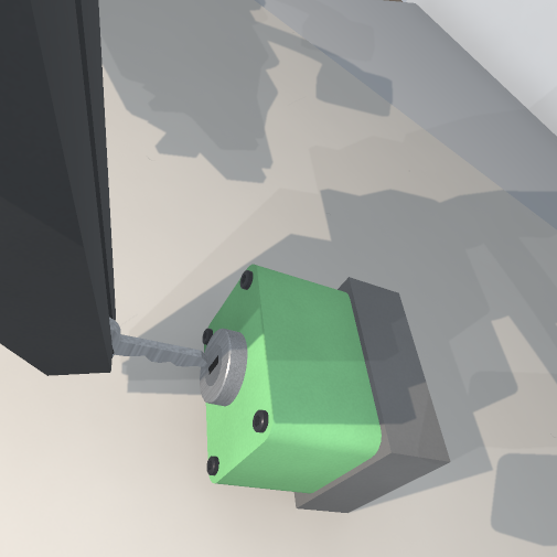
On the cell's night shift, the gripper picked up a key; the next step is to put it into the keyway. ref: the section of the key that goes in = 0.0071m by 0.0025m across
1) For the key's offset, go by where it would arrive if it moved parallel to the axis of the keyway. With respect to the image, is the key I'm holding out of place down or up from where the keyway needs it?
up

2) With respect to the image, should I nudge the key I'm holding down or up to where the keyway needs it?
down

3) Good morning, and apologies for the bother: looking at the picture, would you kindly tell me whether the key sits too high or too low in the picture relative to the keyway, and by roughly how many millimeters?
Too high, by 1 mm
